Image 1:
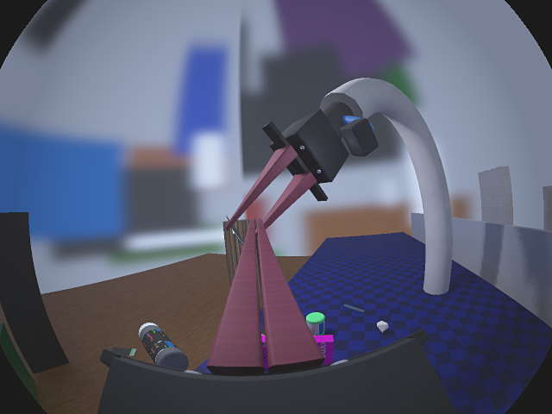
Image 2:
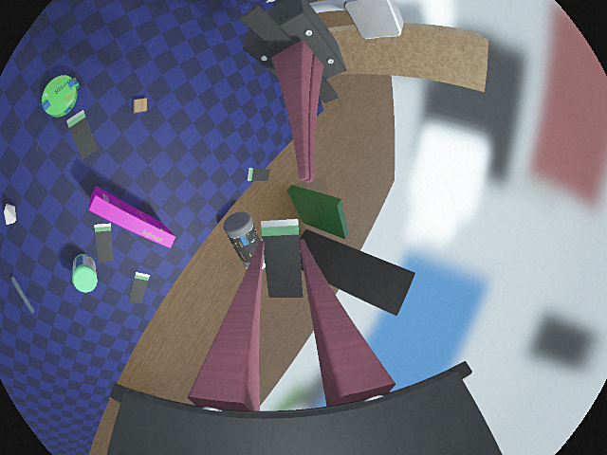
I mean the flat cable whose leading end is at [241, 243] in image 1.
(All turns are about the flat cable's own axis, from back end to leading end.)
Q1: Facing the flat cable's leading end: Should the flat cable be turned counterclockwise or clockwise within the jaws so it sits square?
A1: Counterclockwise
